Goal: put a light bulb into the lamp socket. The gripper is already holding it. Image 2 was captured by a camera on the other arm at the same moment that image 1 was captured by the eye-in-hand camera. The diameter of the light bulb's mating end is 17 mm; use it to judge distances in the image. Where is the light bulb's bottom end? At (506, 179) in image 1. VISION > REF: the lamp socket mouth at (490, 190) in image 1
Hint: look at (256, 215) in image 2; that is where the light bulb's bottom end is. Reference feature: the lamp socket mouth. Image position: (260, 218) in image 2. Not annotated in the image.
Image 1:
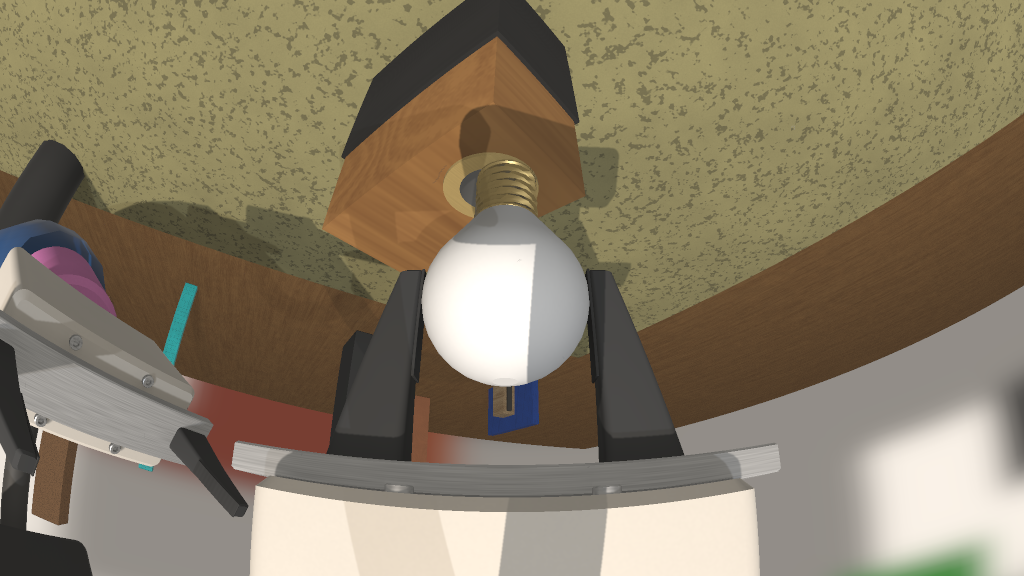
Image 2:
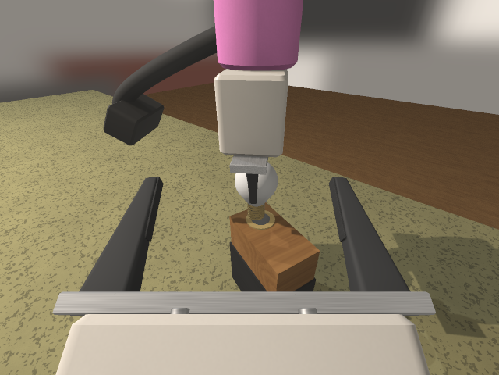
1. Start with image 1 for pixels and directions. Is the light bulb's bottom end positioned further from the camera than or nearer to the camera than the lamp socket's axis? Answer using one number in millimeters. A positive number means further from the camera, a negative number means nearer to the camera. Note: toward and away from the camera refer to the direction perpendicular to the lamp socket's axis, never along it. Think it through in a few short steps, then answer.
Image 1: leading end at (506, 179), lamp socket at (490, 190)
Image 2: leading end at (256, 215), lamp socket at (260, 218)
Let g be the gap along the axis, d the offset away from image 1's camera, and s the offset to the right in image 1
s ≈ 4.4 mm
In image 1 it looks -3.3 mm out along the axis: 0.73 g + 0.68 d - 0.02 s = -3.3
In image 2 it looks -4.4 mm across the axis (right is positive): 0.99 d + 0.11 s = -4.4
Solving: g = 0.2 mm, d = -4.9 mm
Answer: -4.9
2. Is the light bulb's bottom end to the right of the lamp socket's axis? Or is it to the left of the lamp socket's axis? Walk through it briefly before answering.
Leading end at (506, 179), lamp socket at (490, 190)
Gap along the axis ≈ 0.2 mm
Pushed straight in, it lands at (506, 179)
Its miss has a component of 15.5 px to the right
Scale that way ≈ 3.49 px/mm
Offset = 15.5 / 3.49 = 4.4 mm
Answer: right
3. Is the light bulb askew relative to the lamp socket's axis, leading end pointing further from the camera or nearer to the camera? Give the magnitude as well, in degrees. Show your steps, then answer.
If it were straight, the light bulb would be seen about 46° from end-on
It's seen about 45° from end-on
Its rear end leans 46 - 45 = 1° nearer to the camera, so its leading end points further from the camera
Answer: further, 1°
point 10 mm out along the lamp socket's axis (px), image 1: (489, 216)
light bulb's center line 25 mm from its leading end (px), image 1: (505, 251)
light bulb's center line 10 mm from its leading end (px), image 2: (256, 206)
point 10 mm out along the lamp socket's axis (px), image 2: (260, 210)
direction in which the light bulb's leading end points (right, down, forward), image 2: [0.01, 0.84, 0.54]
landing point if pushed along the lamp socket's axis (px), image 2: (256, 215)
